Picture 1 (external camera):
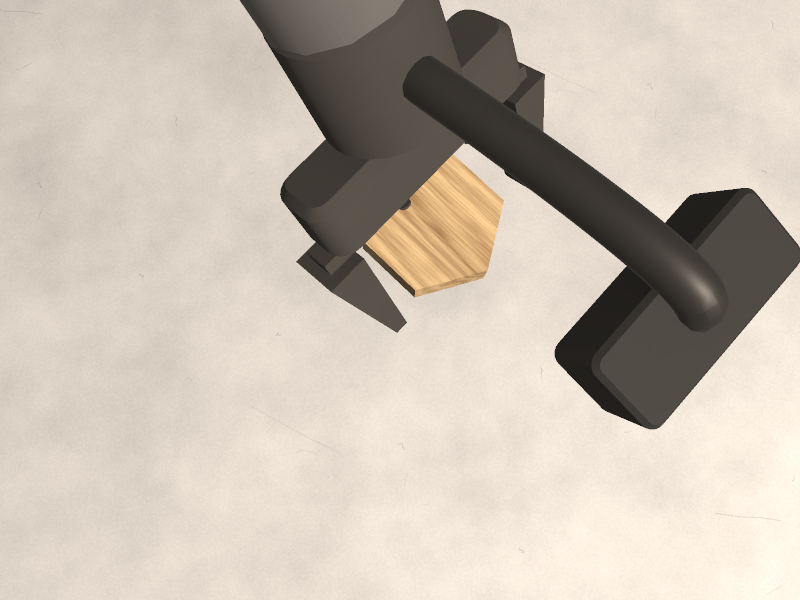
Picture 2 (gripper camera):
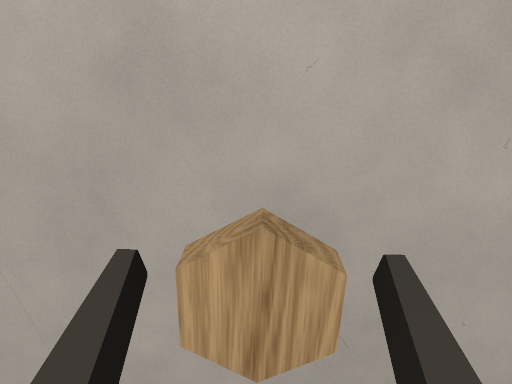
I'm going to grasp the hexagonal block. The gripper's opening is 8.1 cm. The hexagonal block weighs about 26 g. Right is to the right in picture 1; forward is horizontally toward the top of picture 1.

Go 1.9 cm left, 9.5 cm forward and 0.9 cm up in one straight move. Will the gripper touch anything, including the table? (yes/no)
yes
